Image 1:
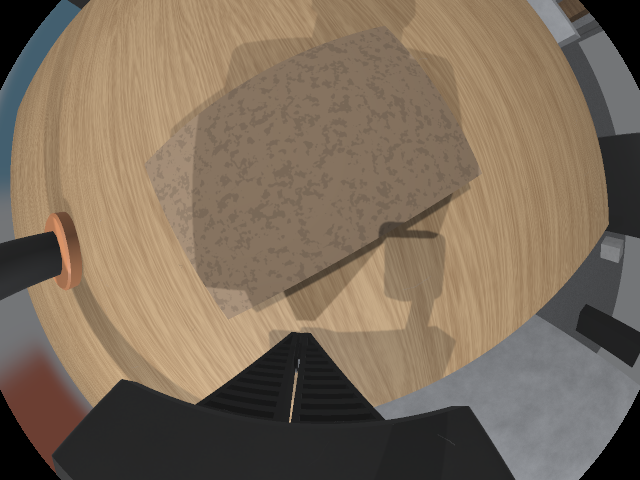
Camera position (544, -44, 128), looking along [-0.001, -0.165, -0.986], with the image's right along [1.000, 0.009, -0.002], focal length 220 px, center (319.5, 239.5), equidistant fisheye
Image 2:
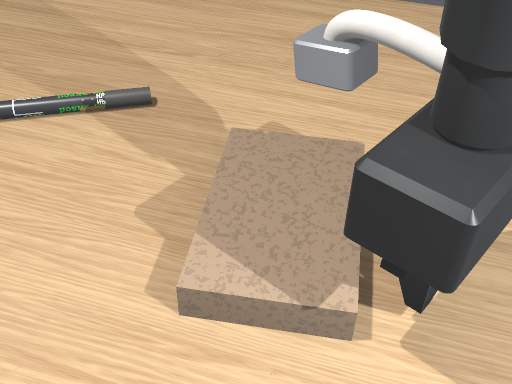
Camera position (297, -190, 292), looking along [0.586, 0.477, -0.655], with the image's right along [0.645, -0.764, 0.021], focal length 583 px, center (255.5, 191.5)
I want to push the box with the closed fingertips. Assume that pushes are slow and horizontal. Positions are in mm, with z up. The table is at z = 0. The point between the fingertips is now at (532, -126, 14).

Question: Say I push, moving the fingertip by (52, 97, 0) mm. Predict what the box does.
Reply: It slides, and turns counterclockwise by about 15° (seen from above).

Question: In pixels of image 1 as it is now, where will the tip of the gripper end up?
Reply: (396, 178)

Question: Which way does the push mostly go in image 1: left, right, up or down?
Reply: up

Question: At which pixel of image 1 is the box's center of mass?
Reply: (307, 157)

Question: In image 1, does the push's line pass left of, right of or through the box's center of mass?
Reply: Right of it

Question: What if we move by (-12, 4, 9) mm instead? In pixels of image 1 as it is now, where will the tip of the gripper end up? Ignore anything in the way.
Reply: (279, 341)

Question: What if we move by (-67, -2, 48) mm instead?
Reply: (169, 376)

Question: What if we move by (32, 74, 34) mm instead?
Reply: (376, 226)
